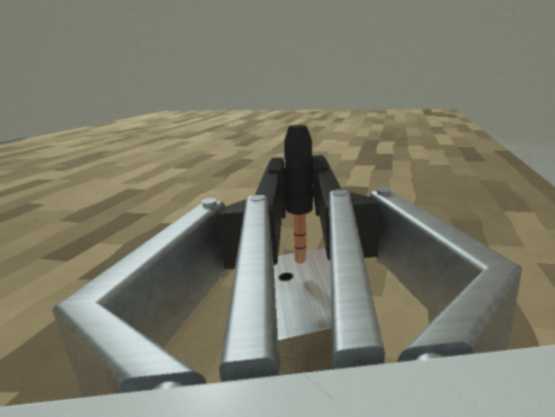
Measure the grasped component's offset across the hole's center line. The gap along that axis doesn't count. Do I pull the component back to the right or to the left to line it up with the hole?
left
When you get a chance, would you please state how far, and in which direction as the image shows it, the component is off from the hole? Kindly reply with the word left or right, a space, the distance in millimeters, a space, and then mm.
right 8 mm
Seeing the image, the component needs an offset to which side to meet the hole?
The left
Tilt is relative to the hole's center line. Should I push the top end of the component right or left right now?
Left
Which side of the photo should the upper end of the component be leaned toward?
The left.
